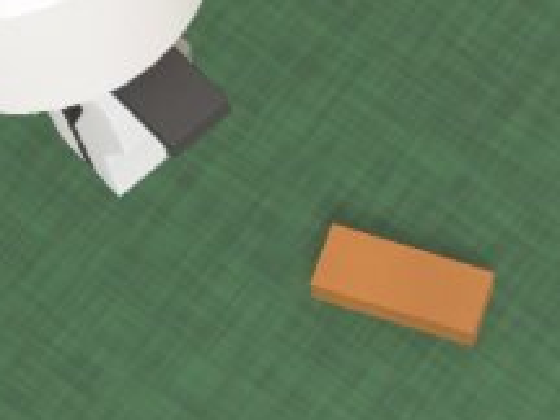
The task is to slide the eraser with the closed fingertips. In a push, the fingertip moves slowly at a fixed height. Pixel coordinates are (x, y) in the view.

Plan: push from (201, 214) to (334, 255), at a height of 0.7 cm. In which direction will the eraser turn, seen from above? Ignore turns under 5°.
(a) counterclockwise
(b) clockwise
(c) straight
c
